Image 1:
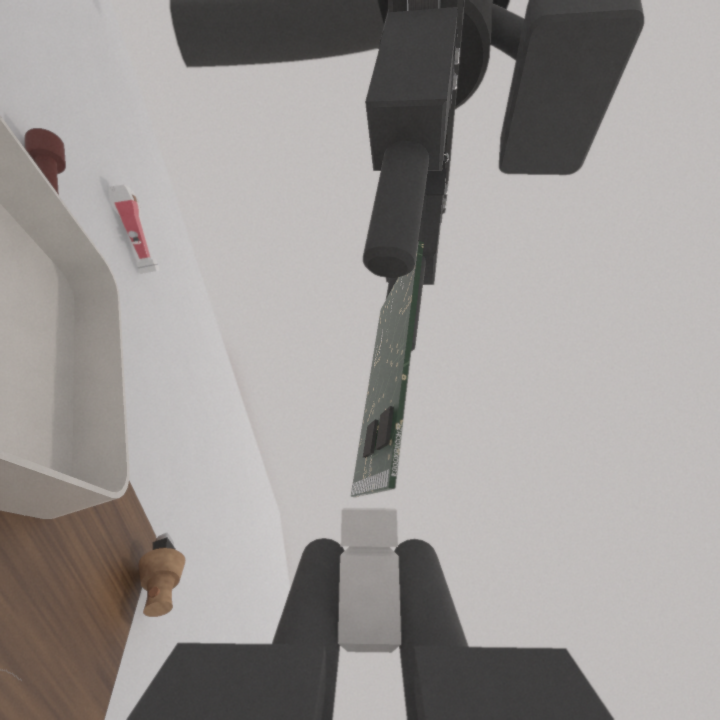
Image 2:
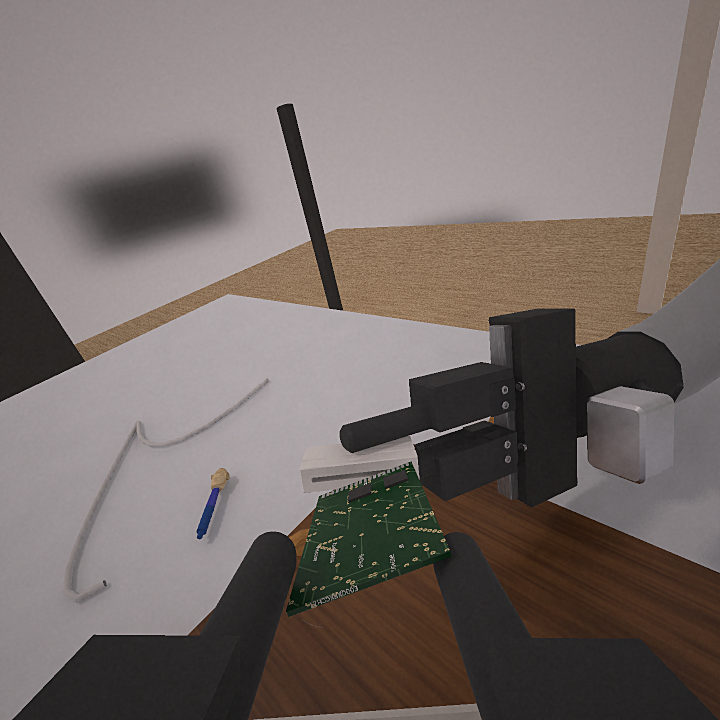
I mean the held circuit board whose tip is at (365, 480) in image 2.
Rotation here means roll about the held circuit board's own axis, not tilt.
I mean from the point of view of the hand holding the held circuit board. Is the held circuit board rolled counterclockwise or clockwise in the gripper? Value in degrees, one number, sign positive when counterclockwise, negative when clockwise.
21
